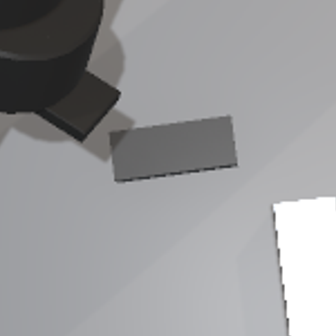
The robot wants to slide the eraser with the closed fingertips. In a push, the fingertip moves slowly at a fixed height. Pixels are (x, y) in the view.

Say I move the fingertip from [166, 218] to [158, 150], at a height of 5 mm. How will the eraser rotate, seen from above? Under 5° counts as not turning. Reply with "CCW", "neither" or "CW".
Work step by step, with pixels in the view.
In the view, it goes mostly up.
The center of mass is at [174, 149].
The push's line passes left of the center of mass.
Pushing up, left of the center of mass, turns it clockwise.
Answer: CW
